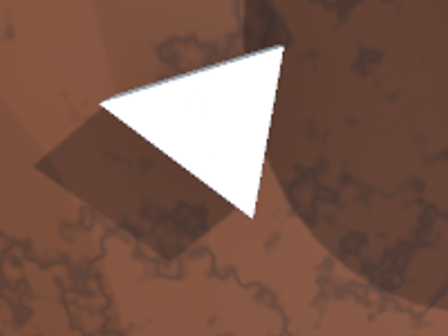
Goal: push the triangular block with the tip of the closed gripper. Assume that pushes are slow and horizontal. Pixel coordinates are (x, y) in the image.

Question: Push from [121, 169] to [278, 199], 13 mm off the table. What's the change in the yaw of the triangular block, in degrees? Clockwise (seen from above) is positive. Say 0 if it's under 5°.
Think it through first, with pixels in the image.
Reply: In the image, it goes mostly right.
The center of mass is at [214, 120].
The push's line passes below the center of mass.
Pushing right, below the center of mass, turns it counterclockwise.
Answer: -20
